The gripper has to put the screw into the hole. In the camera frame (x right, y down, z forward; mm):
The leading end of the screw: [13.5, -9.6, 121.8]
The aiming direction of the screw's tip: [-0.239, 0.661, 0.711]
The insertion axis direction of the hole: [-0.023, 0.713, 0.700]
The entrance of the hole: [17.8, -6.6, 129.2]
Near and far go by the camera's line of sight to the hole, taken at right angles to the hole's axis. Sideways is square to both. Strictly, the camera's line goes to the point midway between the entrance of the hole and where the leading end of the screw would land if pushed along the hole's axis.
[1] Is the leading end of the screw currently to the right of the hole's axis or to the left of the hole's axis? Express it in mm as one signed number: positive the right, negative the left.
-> -3.8
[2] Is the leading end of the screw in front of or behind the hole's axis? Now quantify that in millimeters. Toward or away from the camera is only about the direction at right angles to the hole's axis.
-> In front, 3.9 mm
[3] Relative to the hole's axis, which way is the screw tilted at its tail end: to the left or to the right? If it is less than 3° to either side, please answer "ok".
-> Right
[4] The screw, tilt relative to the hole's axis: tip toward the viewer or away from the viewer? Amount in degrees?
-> 0°
